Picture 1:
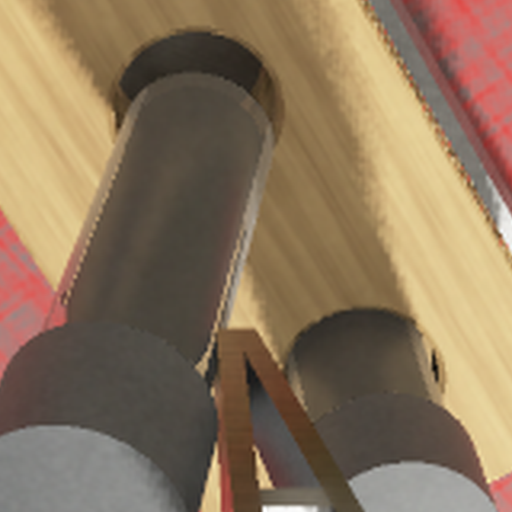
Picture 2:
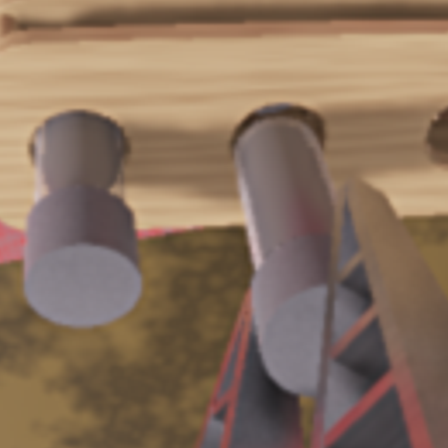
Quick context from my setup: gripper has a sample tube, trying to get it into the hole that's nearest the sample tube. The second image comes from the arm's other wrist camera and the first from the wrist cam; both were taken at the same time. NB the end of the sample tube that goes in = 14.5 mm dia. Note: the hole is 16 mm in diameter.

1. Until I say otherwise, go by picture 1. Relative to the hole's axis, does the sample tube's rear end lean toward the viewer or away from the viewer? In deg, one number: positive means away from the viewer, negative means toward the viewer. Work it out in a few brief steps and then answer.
Tip at (200, 134)
50 mm back along its center line: (93, 457)
If it were straight, that would be at (232, 371)
The difference has a component of 79.3 px away from the viewer
At about 12.02 px/mm, that's 79.3 / 12.02 = 6.6 mm
Its rear end leans asin(6.6 / 50) = 8° that way, so its tip points toward the viewer
Answer: +8
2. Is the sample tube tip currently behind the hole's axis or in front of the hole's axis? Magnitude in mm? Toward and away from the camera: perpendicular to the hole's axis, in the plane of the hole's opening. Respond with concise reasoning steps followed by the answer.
Picture 1: tip at (200, 134), hole at (195, 112)
Picture 2: tip at (276, 153), hole at (279, 142)
Let g be the gap along the axis, d the offset away from picture 1's camera, and s the offset to the right in picture 1
s ≈ 0.1 mm
In picture 1 it looks 2.1 mm out along the axis: 0.34 g + 0.94 d = 2.1
In picture 2 it looks 1.8 mm out along the axis: 0.64 g - 0.45 d + 0.62 s = 1.8
Solving: g = 3.4 mm, d = 1.0 mm
Answer: Behind, 1.0 mm
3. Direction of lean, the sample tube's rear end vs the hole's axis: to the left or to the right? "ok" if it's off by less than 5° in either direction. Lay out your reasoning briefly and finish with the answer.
Tip at (200, 134)
50 mm back along its center line: (93, 457)
If it were straight, that would be at (232, 371)
The difference has a component of 151.2 px to the left
At about 13.51 px/mm, that's 151.2 / 13.51 = 11.2 mm
Its rear end leans asin(11.2 / 50) = 13° that way, so its tip points to the right
Answer: Left
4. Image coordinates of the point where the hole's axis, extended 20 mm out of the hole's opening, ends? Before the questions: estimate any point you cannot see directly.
(205, 188)
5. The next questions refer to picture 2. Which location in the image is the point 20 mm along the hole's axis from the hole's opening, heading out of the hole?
(297, 221)
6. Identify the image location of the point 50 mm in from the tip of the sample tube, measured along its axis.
(320, 311)
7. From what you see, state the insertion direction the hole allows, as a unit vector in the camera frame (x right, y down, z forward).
[-0.16, -0.63, 0.76]
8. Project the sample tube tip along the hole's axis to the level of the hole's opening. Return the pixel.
(273, 141)
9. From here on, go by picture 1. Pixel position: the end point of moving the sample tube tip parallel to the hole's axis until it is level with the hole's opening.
(198, 122)
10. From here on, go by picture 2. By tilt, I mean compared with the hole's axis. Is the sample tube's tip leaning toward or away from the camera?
It's leaning away from the camera.
